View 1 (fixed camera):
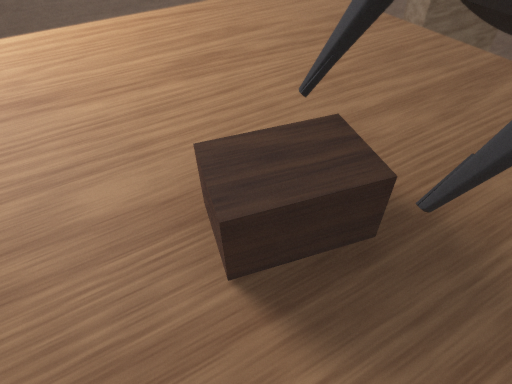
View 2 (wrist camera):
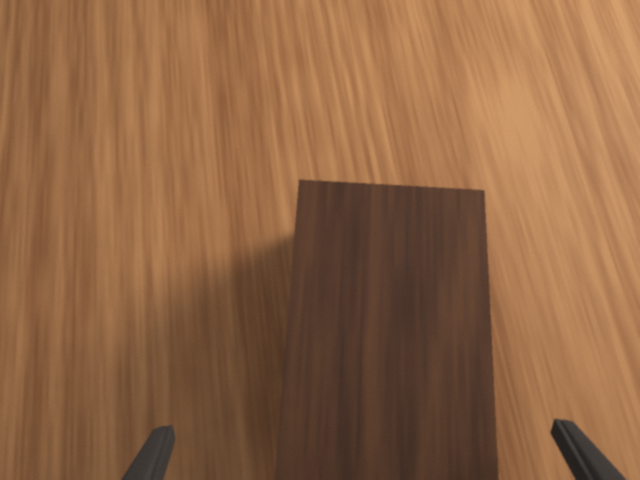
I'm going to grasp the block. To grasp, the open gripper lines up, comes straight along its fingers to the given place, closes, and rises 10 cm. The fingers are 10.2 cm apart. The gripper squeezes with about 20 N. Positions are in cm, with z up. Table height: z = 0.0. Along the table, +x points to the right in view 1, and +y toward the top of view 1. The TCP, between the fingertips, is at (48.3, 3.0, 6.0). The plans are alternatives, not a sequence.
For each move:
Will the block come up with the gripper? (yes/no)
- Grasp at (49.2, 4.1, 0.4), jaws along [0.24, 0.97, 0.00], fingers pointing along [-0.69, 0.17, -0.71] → no
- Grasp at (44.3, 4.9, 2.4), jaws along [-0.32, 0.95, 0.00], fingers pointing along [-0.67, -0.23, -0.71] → no
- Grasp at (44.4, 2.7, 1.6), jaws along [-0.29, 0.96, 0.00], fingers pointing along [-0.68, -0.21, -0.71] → yes
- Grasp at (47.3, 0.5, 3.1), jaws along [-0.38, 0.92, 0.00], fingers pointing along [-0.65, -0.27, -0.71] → no
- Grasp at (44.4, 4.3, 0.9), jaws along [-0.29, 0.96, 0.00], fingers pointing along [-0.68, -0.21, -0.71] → yes
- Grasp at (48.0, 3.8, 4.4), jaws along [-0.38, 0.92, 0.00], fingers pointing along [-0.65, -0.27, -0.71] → yes
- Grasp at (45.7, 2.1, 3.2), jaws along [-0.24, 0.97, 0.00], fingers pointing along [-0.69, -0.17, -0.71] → yes
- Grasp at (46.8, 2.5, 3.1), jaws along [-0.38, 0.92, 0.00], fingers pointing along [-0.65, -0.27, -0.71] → yes
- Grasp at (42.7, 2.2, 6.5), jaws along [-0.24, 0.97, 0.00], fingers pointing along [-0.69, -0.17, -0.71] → no
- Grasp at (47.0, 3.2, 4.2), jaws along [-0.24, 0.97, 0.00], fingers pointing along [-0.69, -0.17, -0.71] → yes
